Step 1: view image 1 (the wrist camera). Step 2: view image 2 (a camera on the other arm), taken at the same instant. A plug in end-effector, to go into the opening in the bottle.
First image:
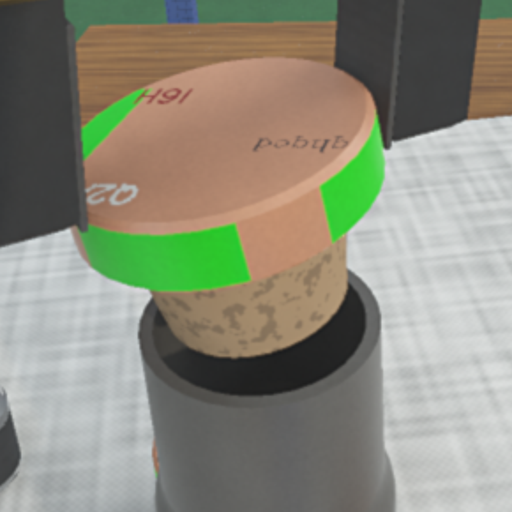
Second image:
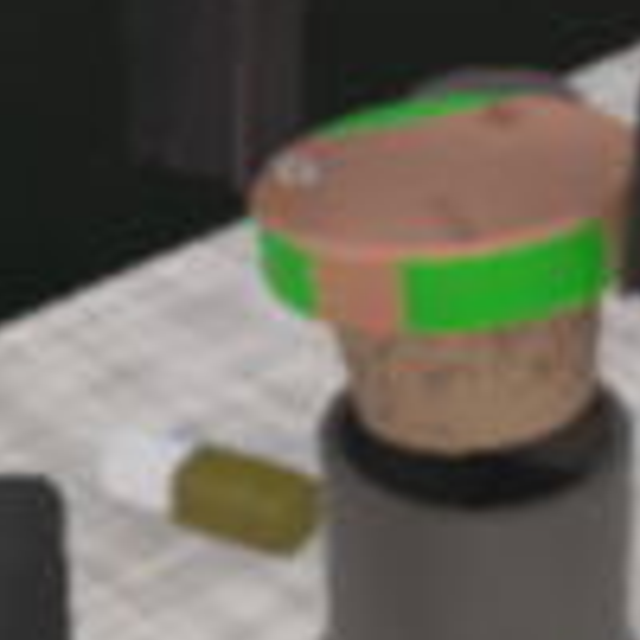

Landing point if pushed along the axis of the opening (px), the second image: (477, 428)
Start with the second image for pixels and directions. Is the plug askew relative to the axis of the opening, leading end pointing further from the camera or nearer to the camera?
Nearer
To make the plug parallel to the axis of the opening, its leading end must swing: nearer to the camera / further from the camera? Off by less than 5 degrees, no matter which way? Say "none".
Further
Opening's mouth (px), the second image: (476, 429)
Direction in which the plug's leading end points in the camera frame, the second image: [0.11, 0.90, 0.43]
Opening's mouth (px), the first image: (258, 318)
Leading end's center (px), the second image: (476, 392)
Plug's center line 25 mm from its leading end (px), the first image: (217, 151)
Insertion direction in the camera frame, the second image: [0.01, 0.85, 0.52]
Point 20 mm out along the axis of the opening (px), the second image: (475, 284)
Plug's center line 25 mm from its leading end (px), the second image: (453, 196)
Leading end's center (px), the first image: (256, 291)
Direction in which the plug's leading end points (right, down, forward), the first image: [0.23, 0.88, 0.43]
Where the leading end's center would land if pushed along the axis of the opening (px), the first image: (258, 318)
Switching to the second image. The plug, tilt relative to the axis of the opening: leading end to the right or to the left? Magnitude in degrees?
Right, 6 degrees
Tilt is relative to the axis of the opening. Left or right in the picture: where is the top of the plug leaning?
Left
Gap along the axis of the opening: 5.2 mm
